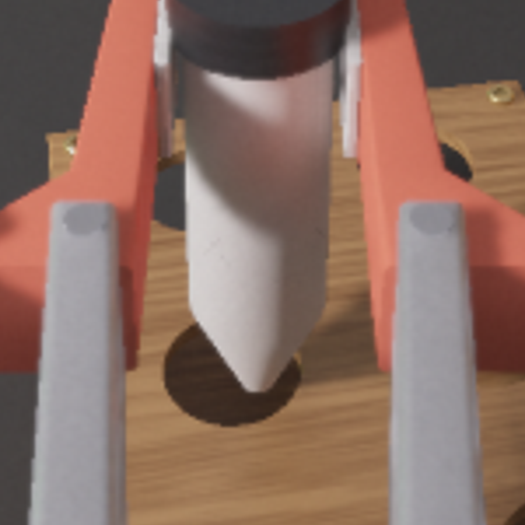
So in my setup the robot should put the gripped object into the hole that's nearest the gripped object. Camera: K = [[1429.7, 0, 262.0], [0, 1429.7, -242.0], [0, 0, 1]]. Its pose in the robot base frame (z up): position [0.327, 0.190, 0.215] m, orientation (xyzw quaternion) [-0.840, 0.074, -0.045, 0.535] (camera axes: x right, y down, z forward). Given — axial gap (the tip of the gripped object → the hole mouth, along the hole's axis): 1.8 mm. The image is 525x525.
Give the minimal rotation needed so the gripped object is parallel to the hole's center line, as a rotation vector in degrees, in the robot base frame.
[-2, 0, 0]
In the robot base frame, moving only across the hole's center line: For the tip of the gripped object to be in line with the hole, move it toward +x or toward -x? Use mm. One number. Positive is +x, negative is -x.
-3
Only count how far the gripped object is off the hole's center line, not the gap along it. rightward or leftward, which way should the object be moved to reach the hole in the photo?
leftward
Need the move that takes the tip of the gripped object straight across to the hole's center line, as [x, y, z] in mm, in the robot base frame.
[-3.3, 4.3, 0.0]
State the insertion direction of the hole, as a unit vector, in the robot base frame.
[0.00, 0.00, -1.00]
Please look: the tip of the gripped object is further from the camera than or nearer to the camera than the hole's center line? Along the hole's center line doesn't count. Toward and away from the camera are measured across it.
nearer
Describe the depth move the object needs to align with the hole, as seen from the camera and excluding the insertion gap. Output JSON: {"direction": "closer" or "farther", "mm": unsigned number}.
{"direction": "farther", "mm": 4}
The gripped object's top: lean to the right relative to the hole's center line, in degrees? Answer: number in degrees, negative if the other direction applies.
0
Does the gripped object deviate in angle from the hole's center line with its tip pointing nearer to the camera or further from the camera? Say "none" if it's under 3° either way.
none
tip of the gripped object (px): [257, 378]
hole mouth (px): [232, 367]
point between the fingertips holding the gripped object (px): [258, 34]
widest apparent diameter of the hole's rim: 140 px
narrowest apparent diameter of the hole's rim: 112 px
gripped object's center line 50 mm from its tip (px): [258, 122]
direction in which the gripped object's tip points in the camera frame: [0.00, 0.89, 0.45]
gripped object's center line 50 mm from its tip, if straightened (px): [256, 113]
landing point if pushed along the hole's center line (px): [257, 386]
